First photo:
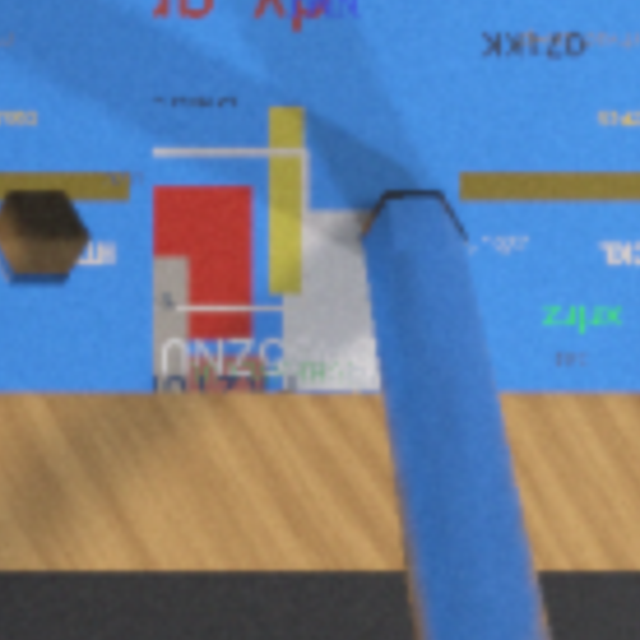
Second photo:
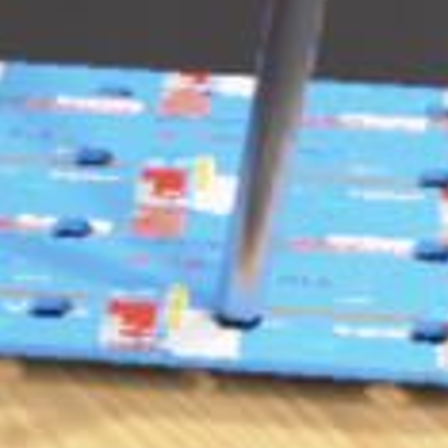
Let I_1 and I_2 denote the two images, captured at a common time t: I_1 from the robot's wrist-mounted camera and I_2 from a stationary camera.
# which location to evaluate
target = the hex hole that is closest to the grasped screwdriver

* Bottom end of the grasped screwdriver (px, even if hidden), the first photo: (412, 236)
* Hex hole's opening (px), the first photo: (412, 237)
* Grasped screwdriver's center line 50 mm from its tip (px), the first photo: (476, 607)
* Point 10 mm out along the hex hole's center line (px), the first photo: (407, 282)
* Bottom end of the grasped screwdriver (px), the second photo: (238, 308)
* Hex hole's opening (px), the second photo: (237, 319)
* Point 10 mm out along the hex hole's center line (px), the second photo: (240, 264)
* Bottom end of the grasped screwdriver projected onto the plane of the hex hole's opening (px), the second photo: (238, 317)
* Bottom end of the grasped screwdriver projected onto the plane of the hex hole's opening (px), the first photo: (413, 229)

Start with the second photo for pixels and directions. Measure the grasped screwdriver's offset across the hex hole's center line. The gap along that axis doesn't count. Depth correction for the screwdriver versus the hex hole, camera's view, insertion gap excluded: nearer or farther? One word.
nearer

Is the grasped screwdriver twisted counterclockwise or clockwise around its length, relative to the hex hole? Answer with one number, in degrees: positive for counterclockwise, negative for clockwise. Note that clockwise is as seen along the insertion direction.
0

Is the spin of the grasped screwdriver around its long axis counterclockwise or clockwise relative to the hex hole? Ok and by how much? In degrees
0°

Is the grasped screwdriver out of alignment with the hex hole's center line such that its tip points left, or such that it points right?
Left

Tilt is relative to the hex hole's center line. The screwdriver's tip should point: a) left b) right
b

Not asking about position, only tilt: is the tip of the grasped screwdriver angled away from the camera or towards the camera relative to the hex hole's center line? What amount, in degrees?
Away, 7°
